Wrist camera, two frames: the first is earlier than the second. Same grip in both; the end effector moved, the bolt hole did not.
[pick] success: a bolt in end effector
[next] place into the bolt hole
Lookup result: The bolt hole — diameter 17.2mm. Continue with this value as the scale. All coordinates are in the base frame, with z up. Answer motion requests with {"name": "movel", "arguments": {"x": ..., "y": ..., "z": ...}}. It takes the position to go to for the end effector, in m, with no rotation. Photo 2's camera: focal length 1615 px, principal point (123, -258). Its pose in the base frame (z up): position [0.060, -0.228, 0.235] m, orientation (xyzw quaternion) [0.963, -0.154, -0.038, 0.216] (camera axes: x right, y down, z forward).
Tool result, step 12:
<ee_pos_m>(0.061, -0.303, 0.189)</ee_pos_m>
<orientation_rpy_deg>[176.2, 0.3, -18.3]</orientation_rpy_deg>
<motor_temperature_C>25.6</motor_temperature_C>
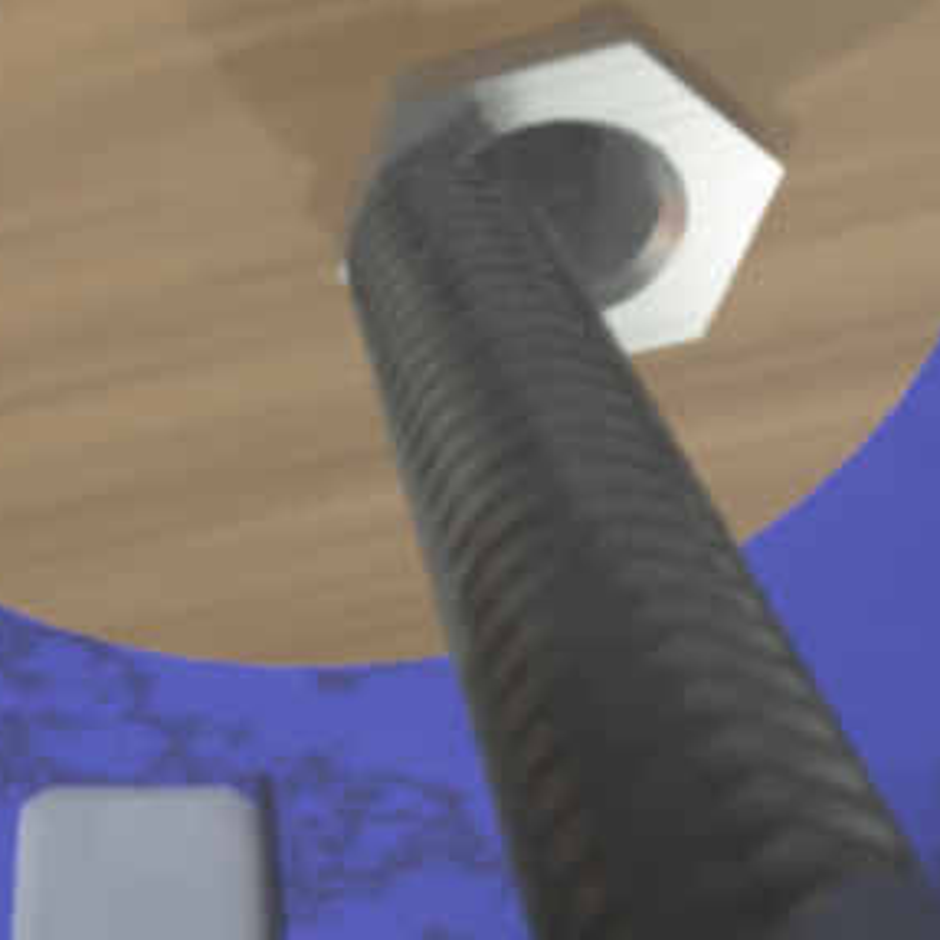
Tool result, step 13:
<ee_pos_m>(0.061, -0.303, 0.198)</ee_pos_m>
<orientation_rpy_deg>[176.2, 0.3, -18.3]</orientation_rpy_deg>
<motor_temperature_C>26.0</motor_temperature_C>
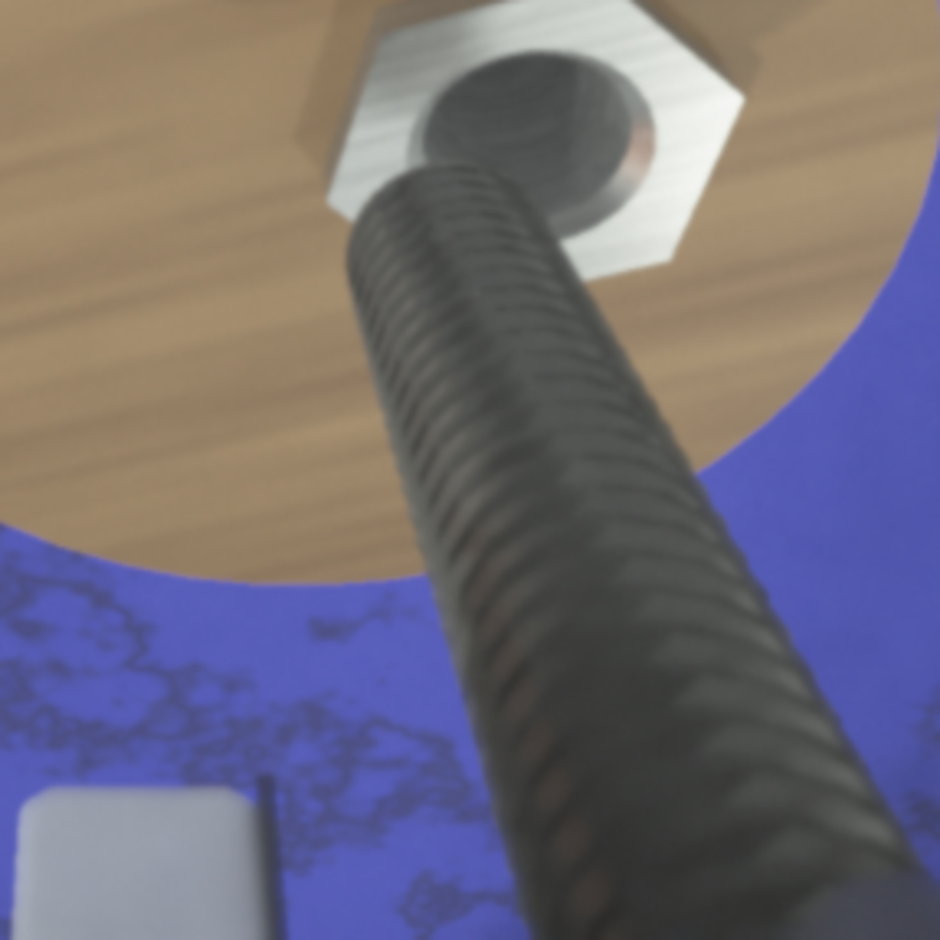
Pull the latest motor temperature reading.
26.0 C
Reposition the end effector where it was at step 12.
{"name": "movel", "arguments": {"x": 0.061, "y": -0.303, "z": 0.189}}
